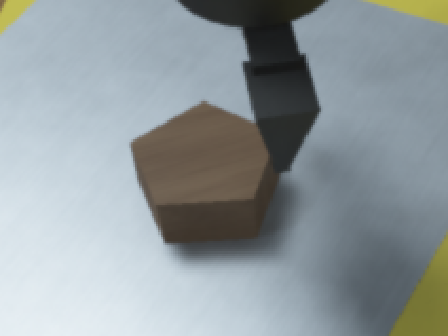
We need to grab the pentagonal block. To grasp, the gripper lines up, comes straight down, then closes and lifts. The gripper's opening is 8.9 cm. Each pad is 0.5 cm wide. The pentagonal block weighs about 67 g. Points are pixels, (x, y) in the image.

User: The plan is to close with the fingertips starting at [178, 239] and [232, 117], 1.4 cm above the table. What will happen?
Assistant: It's held firmly, and lifts cleanly.
